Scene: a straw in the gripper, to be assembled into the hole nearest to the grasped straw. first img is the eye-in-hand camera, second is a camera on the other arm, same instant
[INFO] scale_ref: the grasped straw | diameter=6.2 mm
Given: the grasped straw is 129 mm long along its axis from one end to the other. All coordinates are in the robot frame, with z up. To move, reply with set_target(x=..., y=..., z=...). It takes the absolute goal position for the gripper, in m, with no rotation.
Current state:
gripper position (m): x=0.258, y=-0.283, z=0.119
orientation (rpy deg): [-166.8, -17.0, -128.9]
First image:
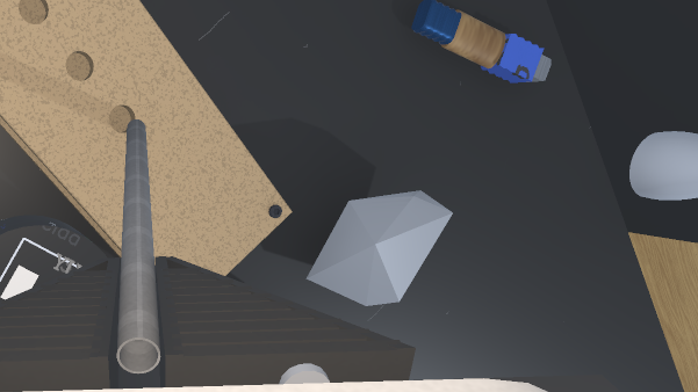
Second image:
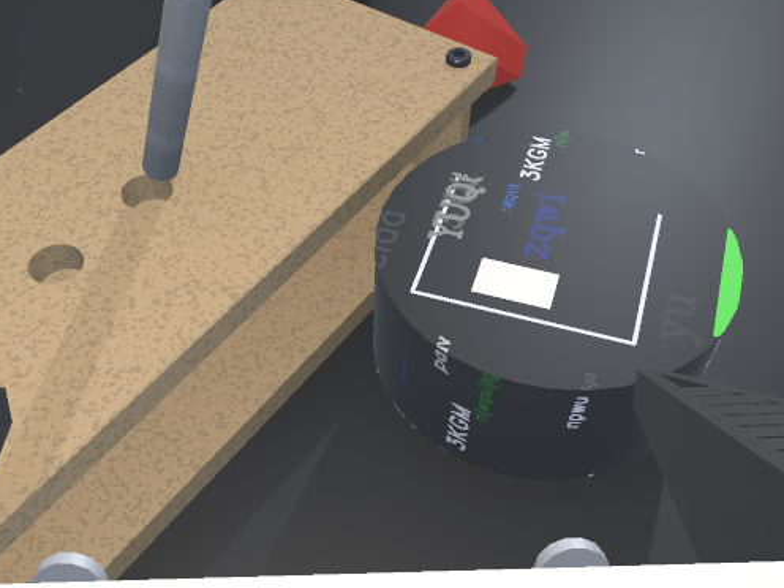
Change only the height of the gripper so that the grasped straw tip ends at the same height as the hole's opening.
set_target(x=0.258, y=-0.283, z=0.118)
